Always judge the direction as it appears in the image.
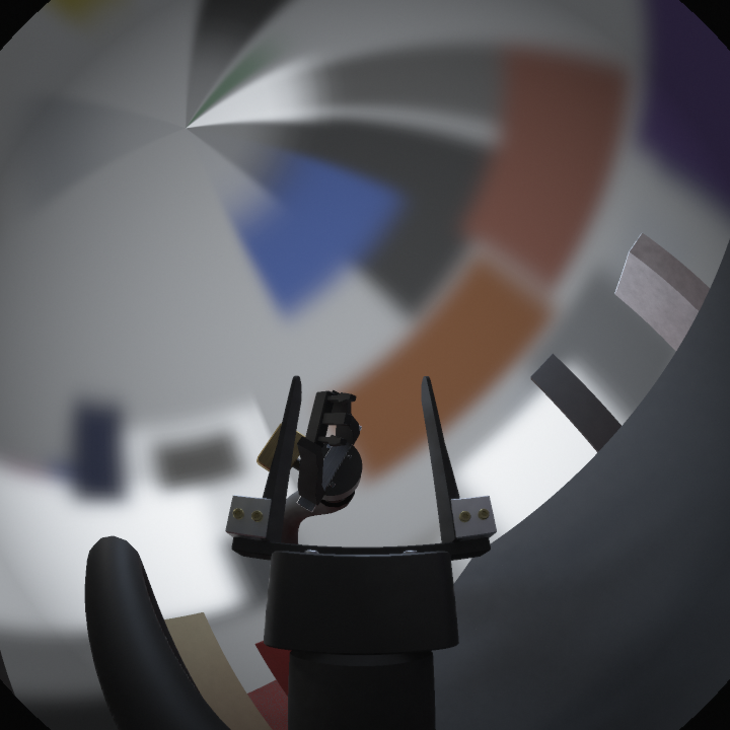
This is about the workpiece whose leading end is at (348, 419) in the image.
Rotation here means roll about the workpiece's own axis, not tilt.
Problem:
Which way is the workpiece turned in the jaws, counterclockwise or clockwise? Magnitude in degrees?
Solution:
counterclockwise, 23°

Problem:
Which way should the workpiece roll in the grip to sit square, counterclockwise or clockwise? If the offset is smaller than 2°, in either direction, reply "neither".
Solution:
clockwise
